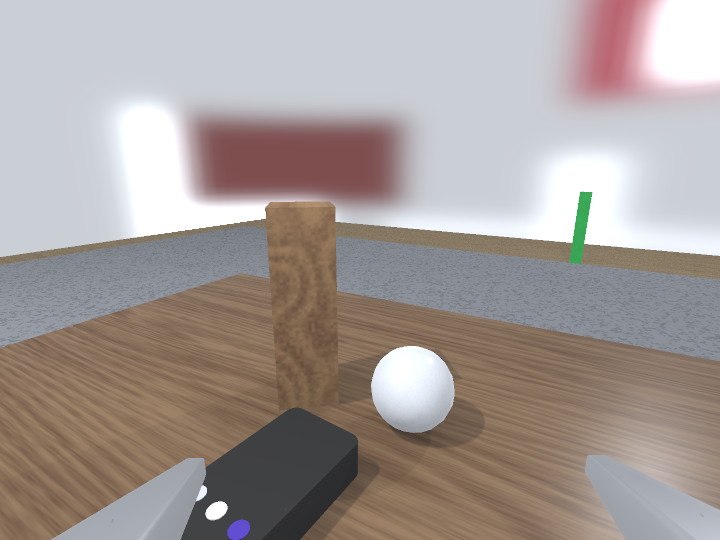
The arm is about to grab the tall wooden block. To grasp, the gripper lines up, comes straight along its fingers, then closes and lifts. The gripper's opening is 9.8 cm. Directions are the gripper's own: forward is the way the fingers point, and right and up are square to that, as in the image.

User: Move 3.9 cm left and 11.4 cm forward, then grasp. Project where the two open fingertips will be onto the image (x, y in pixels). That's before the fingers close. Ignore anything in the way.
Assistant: [217, 307] and [393, 306]

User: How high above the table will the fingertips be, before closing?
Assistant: 5.6 cm

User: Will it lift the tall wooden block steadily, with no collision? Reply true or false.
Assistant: true
